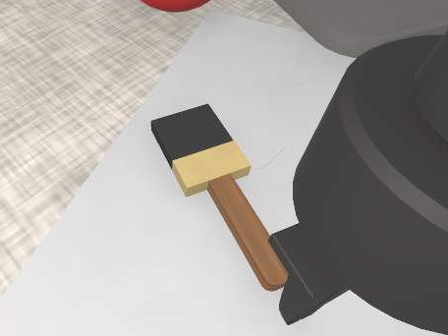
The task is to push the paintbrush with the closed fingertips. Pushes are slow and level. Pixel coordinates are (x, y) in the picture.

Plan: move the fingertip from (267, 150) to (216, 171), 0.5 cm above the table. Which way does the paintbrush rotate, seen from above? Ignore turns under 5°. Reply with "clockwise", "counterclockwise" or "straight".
straight
